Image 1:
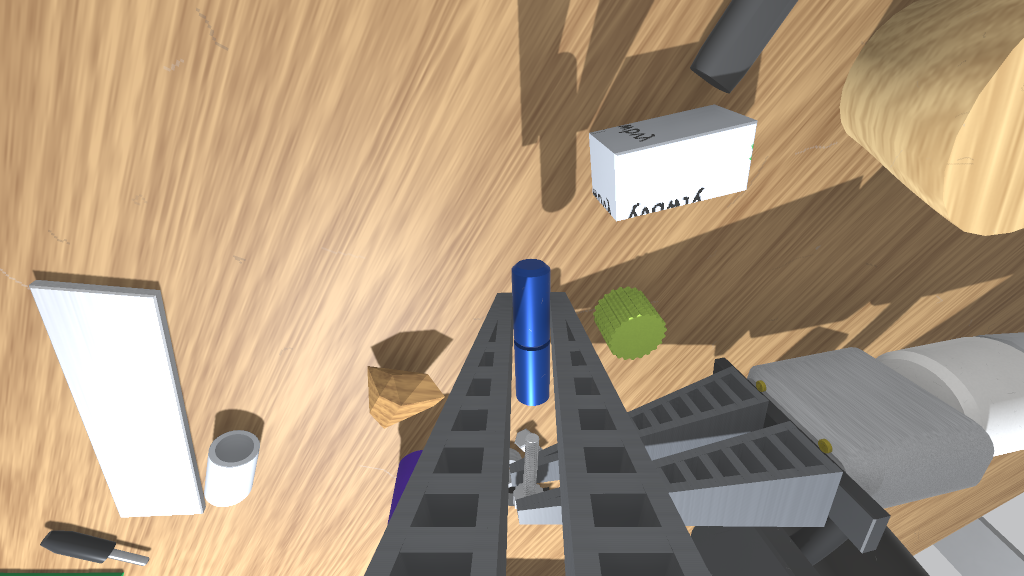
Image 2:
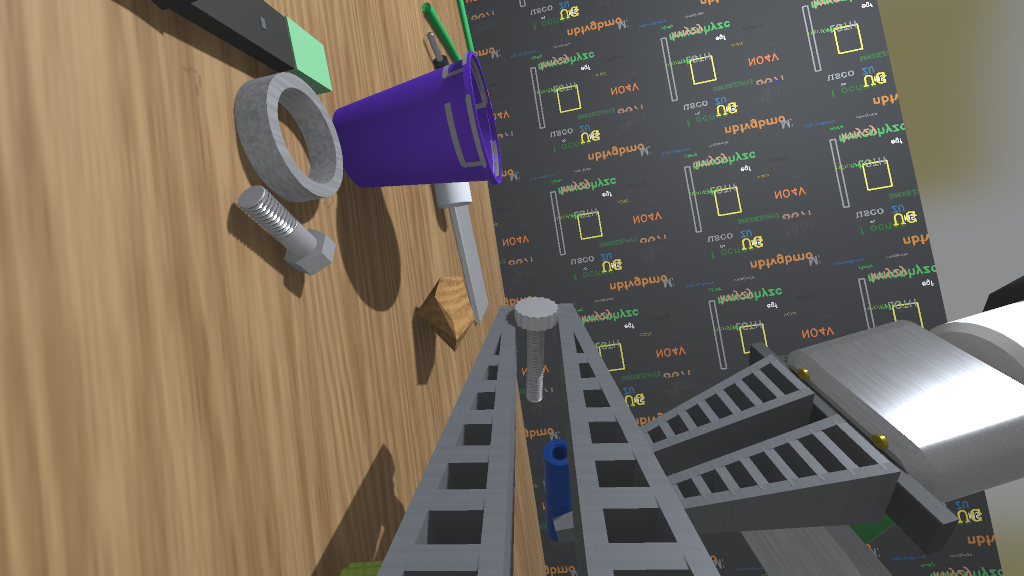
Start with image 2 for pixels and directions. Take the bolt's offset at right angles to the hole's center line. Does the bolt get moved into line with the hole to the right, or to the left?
right
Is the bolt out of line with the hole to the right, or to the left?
left
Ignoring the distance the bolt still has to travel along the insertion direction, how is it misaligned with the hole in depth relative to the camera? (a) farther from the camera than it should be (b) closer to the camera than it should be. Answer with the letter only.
b
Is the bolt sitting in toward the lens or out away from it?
in
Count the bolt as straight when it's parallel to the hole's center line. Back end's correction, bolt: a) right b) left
b
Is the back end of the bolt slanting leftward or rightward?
It slants rightward.
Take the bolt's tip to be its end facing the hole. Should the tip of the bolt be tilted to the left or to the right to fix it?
The tip should be tilted to the right.
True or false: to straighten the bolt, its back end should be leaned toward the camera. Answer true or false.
true
